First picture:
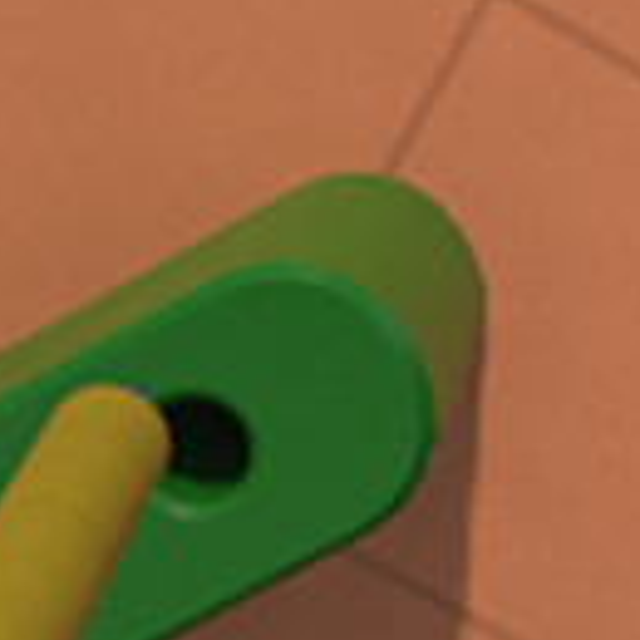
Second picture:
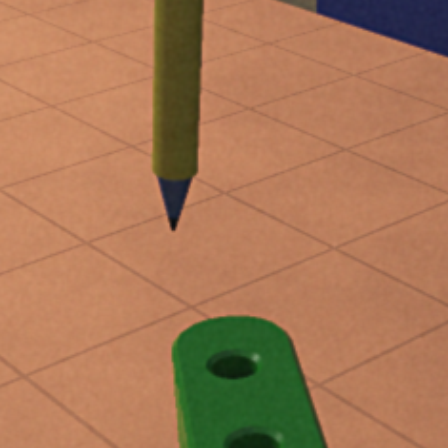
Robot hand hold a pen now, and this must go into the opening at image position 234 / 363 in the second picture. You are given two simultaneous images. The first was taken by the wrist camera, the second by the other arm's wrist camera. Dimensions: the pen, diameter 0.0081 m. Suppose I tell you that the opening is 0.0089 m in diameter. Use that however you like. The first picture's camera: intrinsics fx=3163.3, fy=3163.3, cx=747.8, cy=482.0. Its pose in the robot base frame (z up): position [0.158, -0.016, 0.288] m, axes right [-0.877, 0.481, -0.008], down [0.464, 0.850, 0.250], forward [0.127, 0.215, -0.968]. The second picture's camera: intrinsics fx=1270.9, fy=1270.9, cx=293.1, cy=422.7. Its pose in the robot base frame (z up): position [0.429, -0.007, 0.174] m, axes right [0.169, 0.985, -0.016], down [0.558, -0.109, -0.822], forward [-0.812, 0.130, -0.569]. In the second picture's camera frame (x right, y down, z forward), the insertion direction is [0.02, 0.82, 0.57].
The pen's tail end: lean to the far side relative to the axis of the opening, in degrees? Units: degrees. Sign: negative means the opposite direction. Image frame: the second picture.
-1.1

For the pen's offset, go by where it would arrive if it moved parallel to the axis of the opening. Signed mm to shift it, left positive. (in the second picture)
-10 mm

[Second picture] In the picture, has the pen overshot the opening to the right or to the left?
It has overshot to the left.

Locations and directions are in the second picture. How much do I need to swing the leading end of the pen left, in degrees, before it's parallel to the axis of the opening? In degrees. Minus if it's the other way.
-5.3

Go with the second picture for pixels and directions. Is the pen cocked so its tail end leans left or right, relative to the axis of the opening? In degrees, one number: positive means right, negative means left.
5.3

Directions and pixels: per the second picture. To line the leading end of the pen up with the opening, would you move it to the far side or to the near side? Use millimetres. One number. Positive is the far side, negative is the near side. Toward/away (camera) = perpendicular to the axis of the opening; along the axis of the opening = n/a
-6

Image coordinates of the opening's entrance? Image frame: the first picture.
(193,454)

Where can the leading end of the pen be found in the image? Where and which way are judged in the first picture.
(137,389)

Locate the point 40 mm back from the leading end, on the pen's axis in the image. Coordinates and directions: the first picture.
(21,603)

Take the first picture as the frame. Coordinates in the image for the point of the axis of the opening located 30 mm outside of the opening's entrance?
(117,558)

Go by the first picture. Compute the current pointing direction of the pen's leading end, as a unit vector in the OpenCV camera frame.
[-0.01, -0.34, 0.94]

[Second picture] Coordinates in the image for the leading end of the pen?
(173,230)

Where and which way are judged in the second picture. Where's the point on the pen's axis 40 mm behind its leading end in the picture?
(178,7)

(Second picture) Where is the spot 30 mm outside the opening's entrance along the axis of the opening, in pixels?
(226,218)

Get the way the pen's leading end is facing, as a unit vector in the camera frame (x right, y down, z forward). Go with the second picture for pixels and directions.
[-0.08, 0.81, 0.58]

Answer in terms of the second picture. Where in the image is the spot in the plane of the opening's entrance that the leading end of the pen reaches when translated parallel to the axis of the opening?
(182,351)

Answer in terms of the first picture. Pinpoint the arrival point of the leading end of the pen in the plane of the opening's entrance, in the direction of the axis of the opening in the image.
(202,316)
